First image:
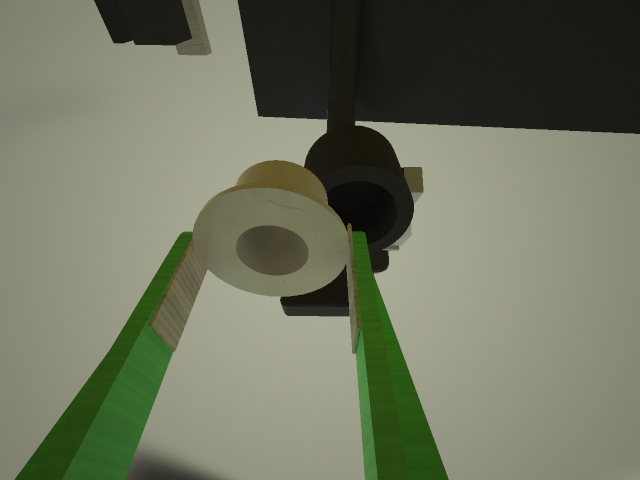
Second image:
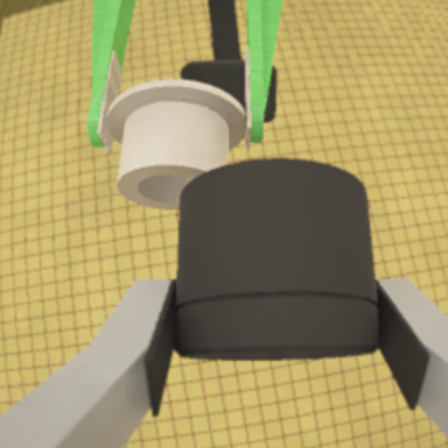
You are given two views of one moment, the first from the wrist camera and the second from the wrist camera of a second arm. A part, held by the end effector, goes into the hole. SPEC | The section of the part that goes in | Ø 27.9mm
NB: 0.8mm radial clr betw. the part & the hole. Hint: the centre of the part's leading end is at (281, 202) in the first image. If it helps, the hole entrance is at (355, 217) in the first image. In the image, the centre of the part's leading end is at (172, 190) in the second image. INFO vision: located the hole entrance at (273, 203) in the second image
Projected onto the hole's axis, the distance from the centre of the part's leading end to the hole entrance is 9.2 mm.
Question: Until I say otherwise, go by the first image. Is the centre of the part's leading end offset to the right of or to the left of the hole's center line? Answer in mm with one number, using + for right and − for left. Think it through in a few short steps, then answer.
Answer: Leading end at (281, 202), hole at (355, 217)
Gap along the axis ≈ 9.2 mm
Pushed straight in, it lands at (284, 186)
Its miss has a component of 71.6 px left
Scale that way ≈ 2.95 px/mm
Offset = 71.6 / 2.95 = 24.3 mm
=> -24.3
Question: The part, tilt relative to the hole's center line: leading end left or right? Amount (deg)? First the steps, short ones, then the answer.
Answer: Leading end at (281, 202)
20 mm back along its center line: (272, 251)
If it were straight, that would be at (271, 250)
The difference has a component of 1.1 px right
At about 4.04 px/mm, that's 1.1 / 4.04 = 0.3 mm
Its rear end leans asin(0.3 / 20) = 1° that way, so its leading end points left
=> left, 1°
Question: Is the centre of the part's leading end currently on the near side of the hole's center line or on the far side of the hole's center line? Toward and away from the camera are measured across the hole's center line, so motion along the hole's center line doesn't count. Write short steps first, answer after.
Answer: The first image: leading end at (281, 202), hole at (355, 217)
The second image: leading end at (172, 190), hole at (273, 203)
Let g be the gap along the axis, d the offset away from the first image's camera, and s the offset to the right in the first image
s ≈ -24.3 mm
In the first image it looks -7.2 mm out along the axis: 0.63 g + 0.76 d + 0.15 s = -7.2
In the second image it looks 4.4 mm out along the axis: 0.92 g + 0.39 d - 0.03 s = 4.4
Solving: g = 9.2 mm, d = -12.3 mm
=> near side
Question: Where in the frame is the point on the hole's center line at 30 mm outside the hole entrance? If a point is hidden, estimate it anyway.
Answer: (364, 285)
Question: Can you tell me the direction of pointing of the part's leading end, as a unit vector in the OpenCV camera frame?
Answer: [0.00, -0.70, 0.72]
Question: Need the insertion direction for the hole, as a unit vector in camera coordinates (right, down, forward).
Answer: [0.02, -0.69, 0.73]
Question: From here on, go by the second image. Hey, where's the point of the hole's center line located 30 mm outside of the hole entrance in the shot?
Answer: (268, 92)
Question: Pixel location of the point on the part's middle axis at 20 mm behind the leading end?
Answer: (177, 123)
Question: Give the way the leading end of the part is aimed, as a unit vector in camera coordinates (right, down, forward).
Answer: [-0.01, 0.97, -0.23]
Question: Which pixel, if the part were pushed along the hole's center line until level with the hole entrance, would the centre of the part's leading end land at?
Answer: (170, 224)
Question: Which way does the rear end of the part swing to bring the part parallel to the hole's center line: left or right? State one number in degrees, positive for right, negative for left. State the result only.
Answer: -1
